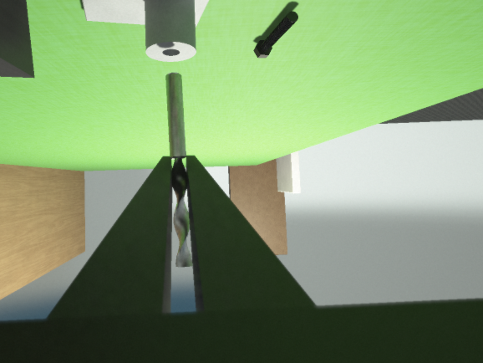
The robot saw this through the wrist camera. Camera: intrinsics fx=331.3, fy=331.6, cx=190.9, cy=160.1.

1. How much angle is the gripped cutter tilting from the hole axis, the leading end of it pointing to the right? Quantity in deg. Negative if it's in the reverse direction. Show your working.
Leading end at [173, 74]
50 mm back along its center line: [181, 210]
If it were straight, that would be at [177, 210]
The difference has a component of 3.6 px to the right
At about 2.79 px/mm, that's 3.6 / 2.79 = 1.3 mm
Its tail end leans asin(1.3 / 50) = 1° that way, so its leading end points to the left
=> -1
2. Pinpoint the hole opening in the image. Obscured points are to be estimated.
[171, 52]
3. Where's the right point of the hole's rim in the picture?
[179, 52]
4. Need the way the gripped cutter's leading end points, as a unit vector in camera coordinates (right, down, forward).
[-0.06, -1.00, 0.08]
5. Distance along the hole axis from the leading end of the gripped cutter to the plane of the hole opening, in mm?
8.3 mm
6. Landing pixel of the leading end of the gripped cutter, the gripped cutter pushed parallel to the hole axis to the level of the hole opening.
[172, 52]
